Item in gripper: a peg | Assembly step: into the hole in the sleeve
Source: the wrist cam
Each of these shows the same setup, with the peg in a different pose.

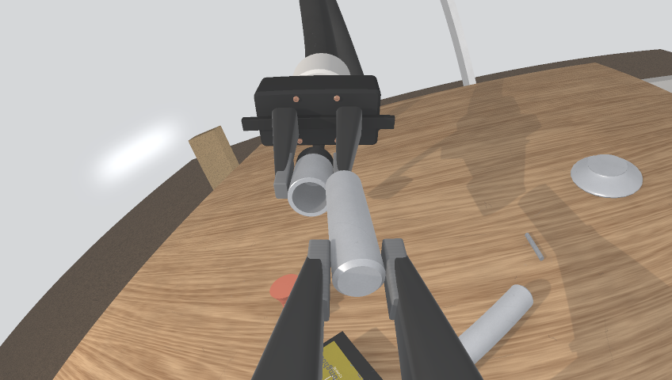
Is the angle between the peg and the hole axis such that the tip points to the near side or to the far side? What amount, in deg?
0°
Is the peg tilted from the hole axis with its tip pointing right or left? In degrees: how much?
4° left
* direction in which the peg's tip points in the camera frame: [-0.06, -0.49, 0.87]

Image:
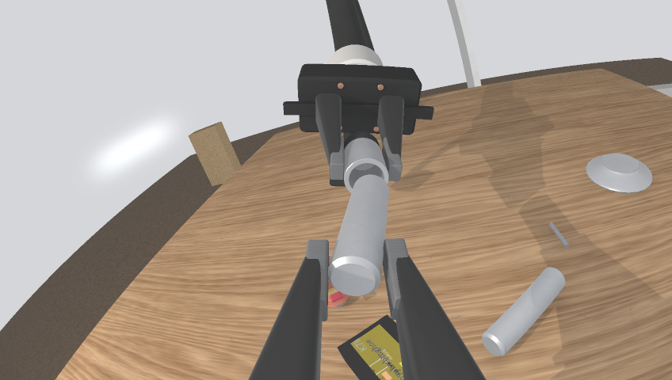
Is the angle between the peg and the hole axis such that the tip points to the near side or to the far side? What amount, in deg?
5° to the far side
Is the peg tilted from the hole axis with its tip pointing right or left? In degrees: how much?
10° right
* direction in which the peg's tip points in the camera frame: [0.18, -0.45, 0.87]

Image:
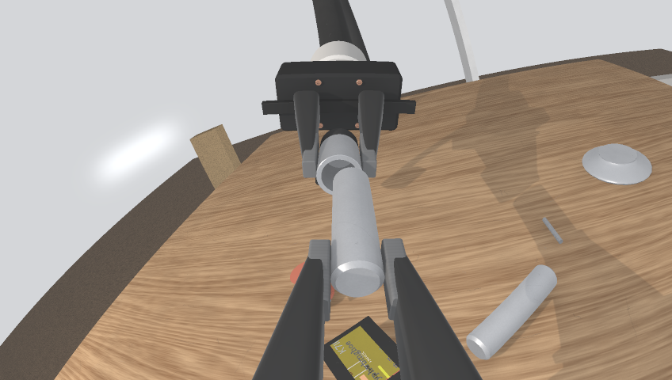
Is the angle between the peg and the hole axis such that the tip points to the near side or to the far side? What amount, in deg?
2° to the near side
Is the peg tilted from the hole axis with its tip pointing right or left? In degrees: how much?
0°
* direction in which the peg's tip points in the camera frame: [0.00, -0.52, 0.85]

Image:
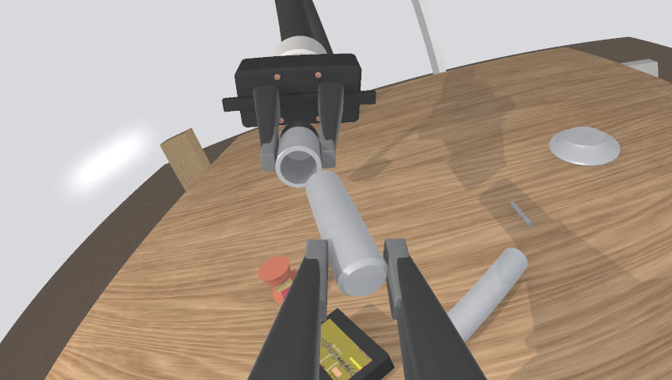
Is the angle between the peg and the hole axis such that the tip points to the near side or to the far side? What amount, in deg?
0°
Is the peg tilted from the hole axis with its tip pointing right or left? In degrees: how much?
9° left
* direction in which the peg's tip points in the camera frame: [-0.24, -0.49, 0.84]

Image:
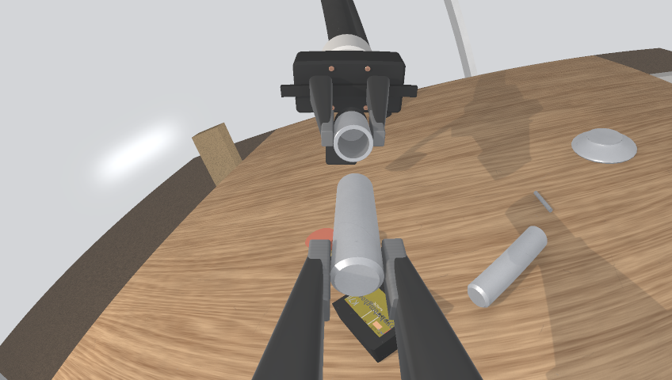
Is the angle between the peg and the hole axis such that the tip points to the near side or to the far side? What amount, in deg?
2° to the far side
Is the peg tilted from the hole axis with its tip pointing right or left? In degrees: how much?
2° right
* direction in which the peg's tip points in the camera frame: [0.04, -0.46, 0.89]

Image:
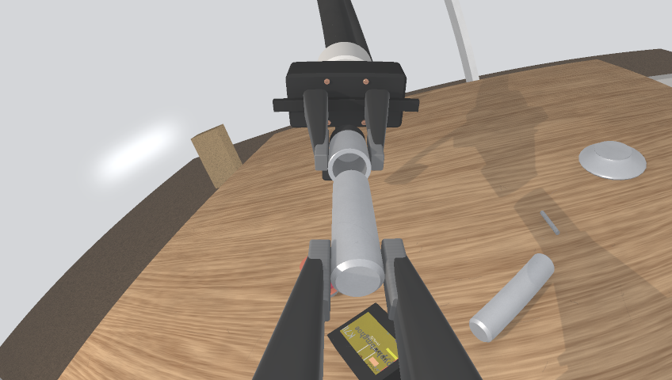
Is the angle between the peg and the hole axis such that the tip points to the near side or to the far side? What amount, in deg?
0°
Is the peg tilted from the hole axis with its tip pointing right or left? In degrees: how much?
0°
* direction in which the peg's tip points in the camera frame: [0.00, -0.50, 0.87]

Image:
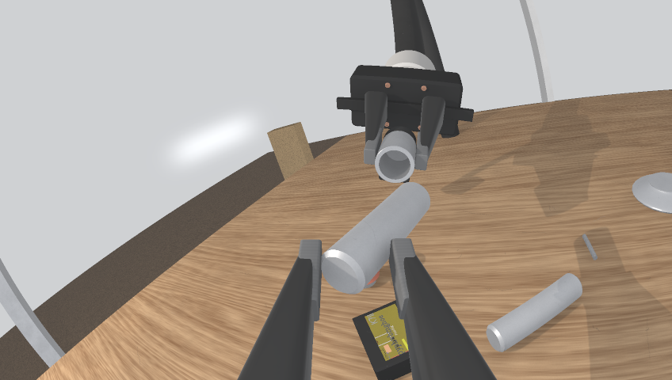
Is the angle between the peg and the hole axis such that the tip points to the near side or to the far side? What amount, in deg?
1° to the far side
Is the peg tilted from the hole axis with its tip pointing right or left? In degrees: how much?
19° right
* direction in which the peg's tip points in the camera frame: [0.56, -0.37, 0.74]

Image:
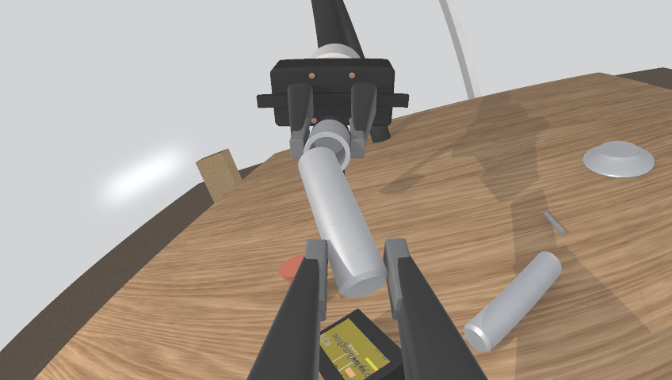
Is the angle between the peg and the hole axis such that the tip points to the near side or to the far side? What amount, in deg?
20° to the near side
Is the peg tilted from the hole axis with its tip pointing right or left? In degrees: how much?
23° left
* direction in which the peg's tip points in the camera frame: [-0.29, -0.71, 0.64]
